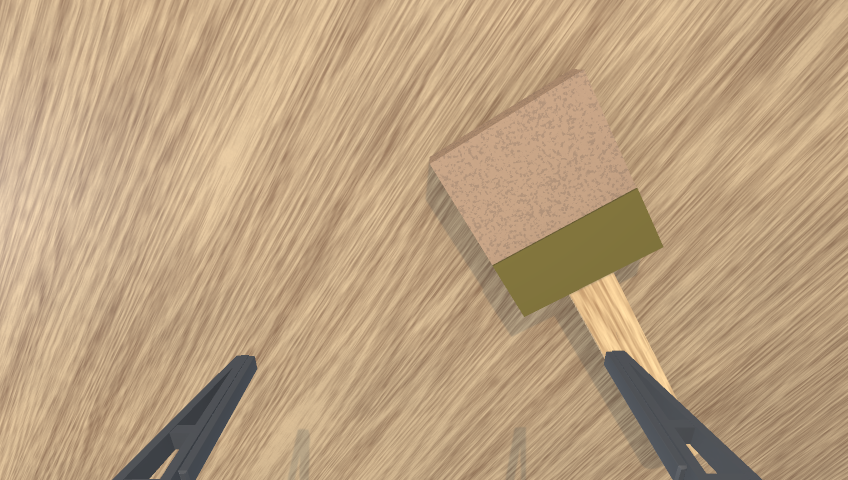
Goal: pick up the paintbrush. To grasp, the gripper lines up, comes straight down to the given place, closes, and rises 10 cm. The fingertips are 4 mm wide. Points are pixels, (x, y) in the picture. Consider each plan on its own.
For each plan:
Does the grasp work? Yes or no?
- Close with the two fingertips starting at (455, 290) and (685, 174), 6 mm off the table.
Yes
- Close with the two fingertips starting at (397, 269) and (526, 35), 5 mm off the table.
No
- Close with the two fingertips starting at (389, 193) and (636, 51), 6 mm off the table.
Yes
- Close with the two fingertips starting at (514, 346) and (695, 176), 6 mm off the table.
Yes
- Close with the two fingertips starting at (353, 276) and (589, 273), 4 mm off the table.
No
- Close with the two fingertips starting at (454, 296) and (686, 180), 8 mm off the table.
Yes
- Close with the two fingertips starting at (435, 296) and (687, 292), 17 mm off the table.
No
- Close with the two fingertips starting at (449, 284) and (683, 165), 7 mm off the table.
Yes
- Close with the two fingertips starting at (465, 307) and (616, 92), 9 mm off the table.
Yes
